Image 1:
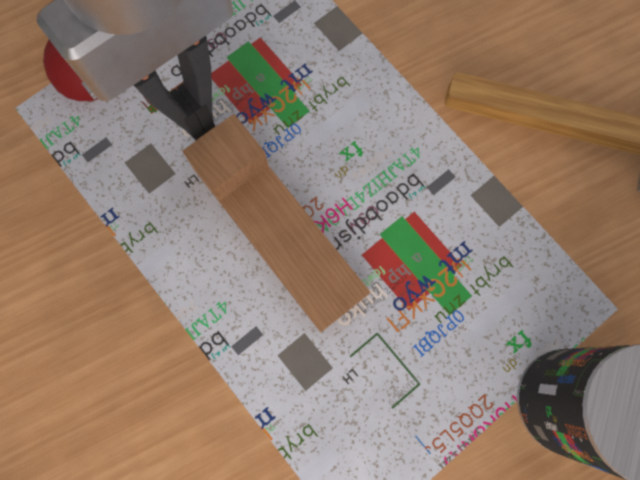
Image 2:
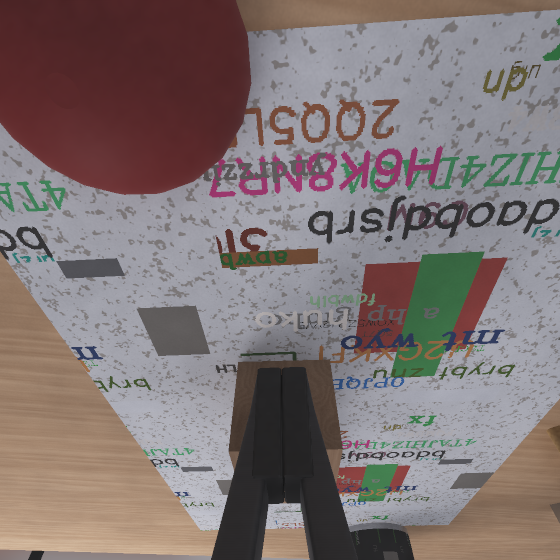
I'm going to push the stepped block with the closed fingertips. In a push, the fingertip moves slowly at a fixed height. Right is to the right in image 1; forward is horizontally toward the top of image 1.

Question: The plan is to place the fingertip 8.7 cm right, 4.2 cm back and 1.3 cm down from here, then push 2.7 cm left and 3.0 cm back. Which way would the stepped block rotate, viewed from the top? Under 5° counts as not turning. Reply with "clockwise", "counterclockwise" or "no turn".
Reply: clockwise
